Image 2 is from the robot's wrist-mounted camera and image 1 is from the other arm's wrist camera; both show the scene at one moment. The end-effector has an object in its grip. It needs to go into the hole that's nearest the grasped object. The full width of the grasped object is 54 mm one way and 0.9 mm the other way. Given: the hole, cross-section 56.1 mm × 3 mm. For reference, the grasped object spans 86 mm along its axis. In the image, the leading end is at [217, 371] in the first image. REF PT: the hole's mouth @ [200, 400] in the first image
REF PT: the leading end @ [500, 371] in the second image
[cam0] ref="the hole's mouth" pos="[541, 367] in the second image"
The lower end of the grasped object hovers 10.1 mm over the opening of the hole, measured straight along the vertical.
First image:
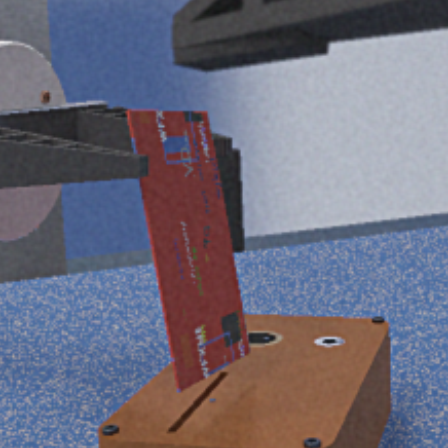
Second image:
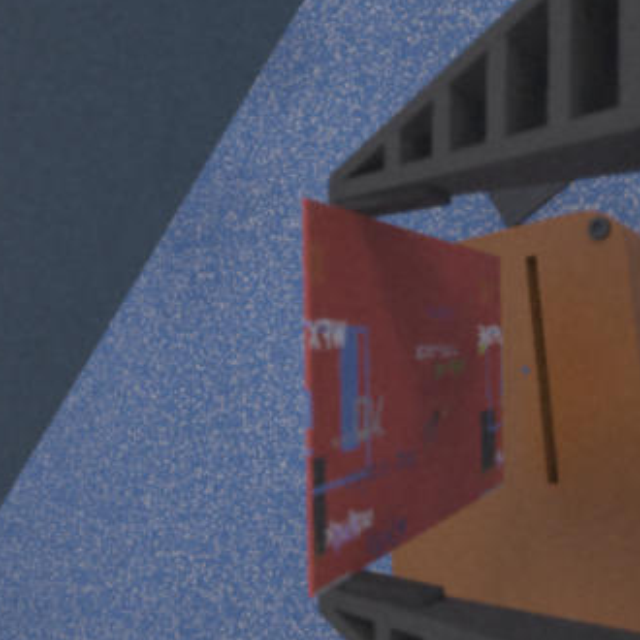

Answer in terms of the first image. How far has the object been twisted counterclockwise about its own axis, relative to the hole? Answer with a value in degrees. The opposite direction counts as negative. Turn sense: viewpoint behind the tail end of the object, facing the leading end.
-7

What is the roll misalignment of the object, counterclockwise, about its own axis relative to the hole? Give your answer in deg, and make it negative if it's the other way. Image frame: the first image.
-7

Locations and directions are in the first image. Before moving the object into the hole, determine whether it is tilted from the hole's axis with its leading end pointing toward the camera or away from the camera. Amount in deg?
9° toward

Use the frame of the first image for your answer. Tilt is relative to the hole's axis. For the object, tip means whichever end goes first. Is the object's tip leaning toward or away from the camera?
It's leaning toward the camera.

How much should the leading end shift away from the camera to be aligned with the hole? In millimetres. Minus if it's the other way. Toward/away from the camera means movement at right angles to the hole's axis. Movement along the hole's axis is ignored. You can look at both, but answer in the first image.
1.6

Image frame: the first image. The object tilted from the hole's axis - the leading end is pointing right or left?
right

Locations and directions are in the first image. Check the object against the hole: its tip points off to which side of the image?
Right

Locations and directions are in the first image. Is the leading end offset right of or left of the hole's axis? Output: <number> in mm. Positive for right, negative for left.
6.0
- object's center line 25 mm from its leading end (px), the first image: [203, 295]
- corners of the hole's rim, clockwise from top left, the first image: [221, 372], [229, 372], [175, 432], [165, 432]
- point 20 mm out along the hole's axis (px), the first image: [197, 341]
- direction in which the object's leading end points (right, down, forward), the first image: [0.17, 0.98, 0.03]
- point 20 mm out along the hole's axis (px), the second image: [503, 364]
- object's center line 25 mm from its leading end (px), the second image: [463, 376]
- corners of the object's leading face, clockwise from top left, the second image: [497, 263], [500, 263], [503, 479], [499, 478]
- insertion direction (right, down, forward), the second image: [0.57, 0.06, 0.82]
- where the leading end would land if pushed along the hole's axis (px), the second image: [519, 372]
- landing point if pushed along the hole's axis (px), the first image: [218, 400]
